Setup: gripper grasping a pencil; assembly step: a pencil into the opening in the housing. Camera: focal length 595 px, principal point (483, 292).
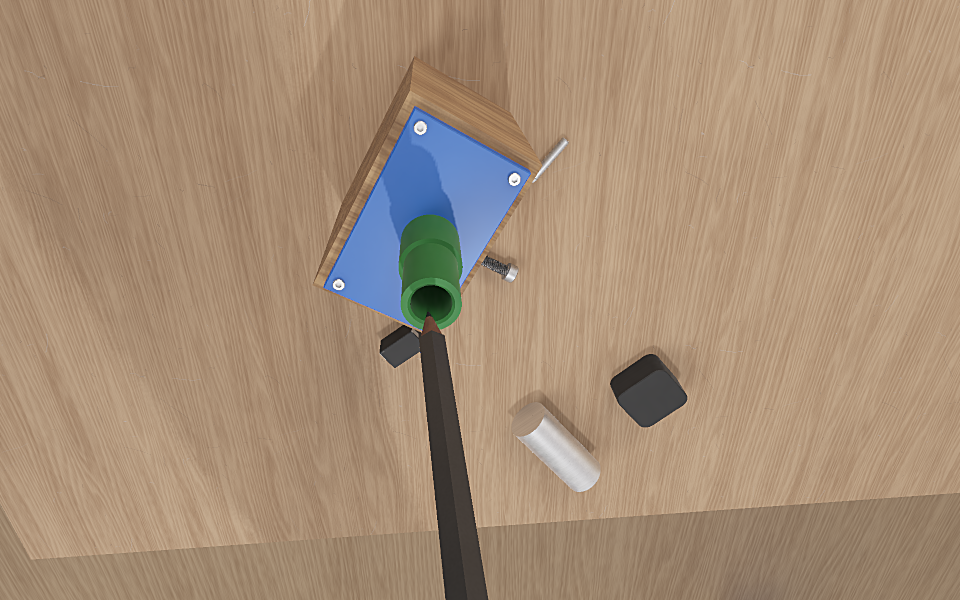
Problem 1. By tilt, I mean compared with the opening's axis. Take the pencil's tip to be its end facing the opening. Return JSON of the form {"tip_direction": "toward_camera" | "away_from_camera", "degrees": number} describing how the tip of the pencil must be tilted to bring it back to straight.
{"tip_direction": "away_from_camera", "degrees": 4}
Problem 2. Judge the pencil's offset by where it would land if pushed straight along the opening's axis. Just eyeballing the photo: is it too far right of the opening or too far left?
It's too far left.
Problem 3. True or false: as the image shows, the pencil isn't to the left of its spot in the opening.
False
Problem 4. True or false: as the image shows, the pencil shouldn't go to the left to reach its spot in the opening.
True
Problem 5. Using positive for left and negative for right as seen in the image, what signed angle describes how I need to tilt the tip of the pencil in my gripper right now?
-4°
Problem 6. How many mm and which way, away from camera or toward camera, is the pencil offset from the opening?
1.8 mm away from the camera.
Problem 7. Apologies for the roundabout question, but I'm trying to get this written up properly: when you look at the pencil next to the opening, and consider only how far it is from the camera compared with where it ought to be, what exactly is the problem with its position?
It's too far from the camera
